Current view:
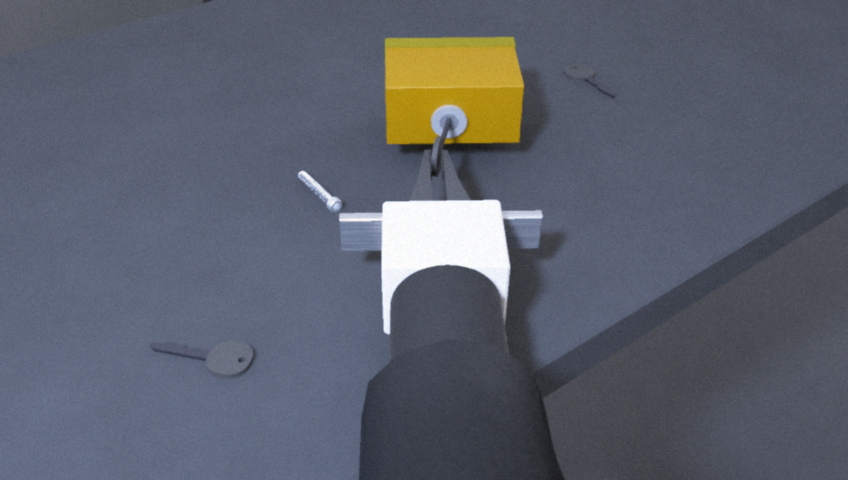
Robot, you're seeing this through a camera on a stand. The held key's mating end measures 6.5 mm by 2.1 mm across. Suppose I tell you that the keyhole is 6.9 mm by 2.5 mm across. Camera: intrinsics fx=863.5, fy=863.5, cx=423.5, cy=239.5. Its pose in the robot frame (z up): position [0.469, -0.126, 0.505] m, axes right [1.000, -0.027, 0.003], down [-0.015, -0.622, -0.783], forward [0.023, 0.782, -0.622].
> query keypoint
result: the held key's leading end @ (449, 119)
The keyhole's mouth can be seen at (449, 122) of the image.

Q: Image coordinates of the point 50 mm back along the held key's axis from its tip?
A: (435, 162)

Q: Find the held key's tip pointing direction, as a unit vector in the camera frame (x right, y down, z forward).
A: [0.19, -0.62, 0.76]

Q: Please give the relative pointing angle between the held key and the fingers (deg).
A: 13°

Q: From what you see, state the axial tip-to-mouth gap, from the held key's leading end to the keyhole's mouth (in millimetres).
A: 0.4 mm

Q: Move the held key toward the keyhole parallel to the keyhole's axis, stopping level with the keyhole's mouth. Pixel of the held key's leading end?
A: (449, 118)

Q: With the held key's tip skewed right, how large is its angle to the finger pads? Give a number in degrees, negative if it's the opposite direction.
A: 13

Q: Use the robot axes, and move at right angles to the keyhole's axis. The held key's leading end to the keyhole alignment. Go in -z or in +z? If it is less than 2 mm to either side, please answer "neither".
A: -z

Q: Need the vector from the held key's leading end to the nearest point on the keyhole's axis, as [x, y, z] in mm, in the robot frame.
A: [-0.2, 0.0, -2.6]

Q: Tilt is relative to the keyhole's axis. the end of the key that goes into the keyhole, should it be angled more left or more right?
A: left

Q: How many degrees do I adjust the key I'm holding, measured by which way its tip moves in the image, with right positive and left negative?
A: -13°

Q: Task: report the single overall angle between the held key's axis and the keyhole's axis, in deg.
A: 13°
